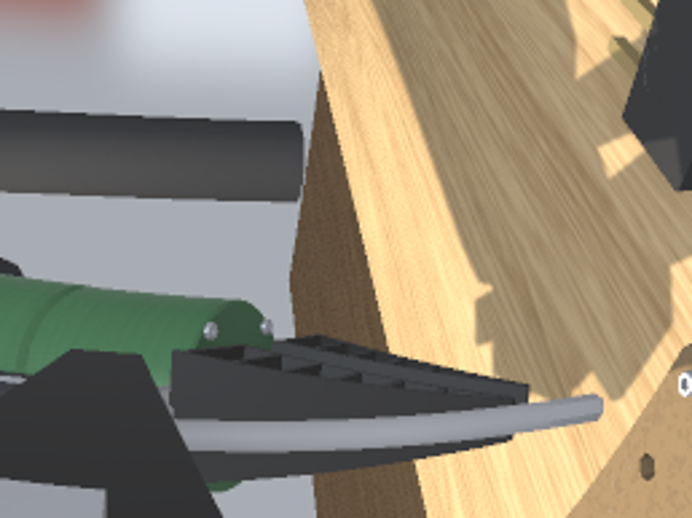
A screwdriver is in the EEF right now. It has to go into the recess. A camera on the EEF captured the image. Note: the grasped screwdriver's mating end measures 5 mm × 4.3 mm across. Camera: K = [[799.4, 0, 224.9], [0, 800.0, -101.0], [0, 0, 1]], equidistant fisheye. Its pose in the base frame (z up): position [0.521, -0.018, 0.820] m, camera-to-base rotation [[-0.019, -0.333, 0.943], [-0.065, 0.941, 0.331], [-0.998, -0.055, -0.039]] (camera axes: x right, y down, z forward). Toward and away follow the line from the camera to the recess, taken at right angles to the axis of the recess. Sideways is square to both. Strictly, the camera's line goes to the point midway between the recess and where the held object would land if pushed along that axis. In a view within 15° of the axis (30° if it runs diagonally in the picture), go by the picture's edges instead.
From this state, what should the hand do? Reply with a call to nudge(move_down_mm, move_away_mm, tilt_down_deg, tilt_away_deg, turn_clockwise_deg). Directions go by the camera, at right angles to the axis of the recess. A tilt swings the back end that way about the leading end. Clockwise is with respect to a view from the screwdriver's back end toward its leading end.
nudge(12.4, -5.5, 0, 0, 1)
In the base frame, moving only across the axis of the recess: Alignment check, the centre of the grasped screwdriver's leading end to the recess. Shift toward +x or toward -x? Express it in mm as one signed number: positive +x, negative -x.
-13.5
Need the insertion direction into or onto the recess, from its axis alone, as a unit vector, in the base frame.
[0.00, 0.00, -1.00]
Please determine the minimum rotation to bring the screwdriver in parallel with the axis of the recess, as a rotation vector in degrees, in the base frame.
[0, 0, 0]
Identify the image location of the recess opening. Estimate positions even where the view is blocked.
(647, 467)
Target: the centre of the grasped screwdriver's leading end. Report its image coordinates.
(598, 406)
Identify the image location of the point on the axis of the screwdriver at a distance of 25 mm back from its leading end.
(460, 426)
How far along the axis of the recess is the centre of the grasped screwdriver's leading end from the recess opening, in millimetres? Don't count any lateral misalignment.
4.9 mm
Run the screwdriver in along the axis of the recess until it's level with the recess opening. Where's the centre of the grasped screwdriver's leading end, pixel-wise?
(623, 401)
